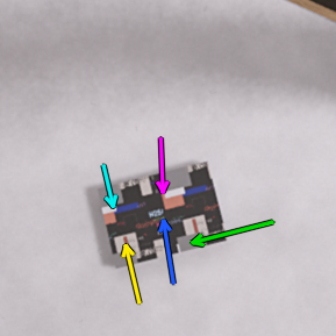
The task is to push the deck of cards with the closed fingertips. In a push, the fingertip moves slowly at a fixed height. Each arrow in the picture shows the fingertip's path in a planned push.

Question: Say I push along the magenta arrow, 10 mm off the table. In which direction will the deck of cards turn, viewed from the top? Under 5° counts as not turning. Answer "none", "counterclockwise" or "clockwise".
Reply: none

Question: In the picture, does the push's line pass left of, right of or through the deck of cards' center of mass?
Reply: Through it

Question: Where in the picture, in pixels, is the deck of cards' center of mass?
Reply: (162, 214)

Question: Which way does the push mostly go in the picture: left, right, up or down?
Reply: down

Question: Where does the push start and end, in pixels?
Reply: From (160, 138) to (162, 191)
